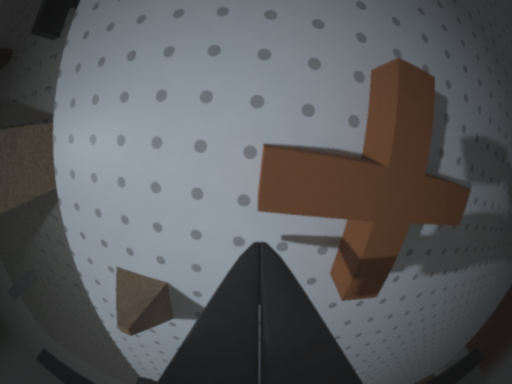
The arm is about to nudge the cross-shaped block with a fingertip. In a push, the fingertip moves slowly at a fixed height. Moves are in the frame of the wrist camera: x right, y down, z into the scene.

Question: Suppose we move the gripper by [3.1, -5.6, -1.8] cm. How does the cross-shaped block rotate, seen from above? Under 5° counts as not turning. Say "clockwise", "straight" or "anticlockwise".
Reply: clockwise

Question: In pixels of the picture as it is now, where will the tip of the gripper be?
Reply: [320, 144]
